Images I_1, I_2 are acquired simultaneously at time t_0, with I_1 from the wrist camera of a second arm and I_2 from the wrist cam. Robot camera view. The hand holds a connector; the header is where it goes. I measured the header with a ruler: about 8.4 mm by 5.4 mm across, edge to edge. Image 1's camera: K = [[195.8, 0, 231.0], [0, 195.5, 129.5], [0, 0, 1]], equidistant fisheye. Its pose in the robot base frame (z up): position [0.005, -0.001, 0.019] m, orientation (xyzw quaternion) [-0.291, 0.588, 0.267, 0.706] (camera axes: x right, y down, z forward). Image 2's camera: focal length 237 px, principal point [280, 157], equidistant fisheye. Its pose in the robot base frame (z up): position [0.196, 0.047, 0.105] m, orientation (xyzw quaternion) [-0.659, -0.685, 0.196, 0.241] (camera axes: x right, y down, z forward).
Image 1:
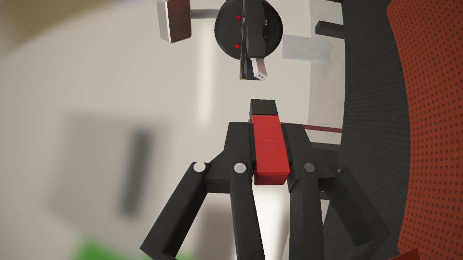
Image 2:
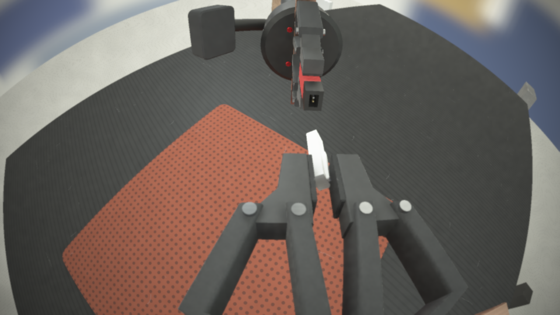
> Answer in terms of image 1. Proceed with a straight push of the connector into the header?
Not yet. Roll the connector 29° clockwise, as seen from its back end. Move the connector 2.9 mm left and 1.9 mm farther from the camera. Then guide it straight in.
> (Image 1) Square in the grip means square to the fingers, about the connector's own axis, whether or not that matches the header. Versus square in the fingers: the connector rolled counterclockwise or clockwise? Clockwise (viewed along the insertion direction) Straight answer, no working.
Counterclockwise
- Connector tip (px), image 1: [261, 76]
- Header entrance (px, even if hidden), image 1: [261, 106]
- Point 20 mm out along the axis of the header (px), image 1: [258, 87]
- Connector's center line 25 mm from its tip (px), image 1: [257, 60]
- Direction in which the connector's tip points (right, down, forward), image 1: [-0.01, 0.73, -0.69]
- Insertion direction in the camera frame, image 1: [-0.01, 0.73, -0.69]
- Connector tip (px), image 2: [314, 137]
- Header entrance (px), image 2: [313, 101]
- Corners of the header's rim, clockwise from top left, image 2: [309, 94], [319, 94], [317, 107], [308, 106]
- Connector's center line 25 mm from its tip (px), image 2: [320, 176]
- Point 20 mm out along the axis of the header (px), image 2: [317, 121]
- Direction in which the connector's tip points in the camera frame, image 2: [0.01, -0.71, 0.71]
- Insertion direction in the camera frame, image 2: [0.00, -0.71, 0.70]
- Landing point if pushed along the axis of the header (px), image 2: [308, 104]
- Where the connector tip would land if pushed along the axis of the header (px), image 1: [266, 103]
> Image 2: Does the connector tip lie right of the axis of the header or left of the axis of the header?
Left
